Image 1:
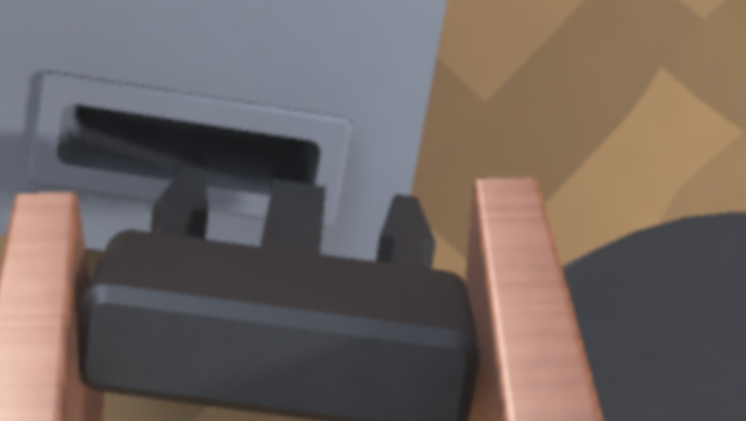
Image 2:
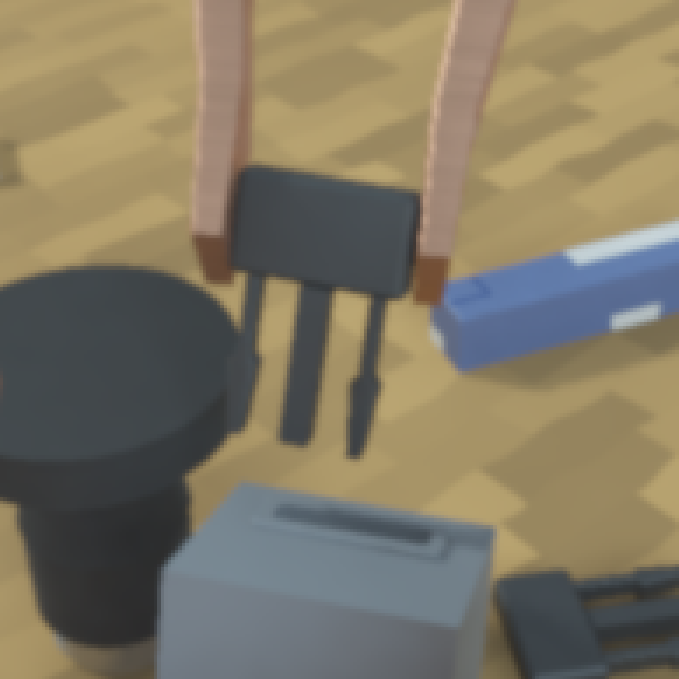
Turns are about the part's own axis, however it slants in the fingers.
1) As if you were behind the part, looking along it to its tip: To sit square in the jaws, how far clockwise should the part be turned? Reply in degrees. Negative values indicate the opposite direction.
-9
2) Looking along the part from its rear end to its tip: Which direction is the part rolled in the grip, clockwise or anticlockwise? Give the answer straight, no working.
clockwise
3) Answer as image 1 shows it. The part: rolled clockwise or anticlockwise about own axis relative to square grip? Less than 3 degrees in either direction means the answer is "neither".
clockwise
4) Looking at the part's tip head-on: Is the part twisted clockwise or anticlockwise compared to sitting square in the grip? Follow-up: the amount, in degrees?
anticlockwise, 9 degrees
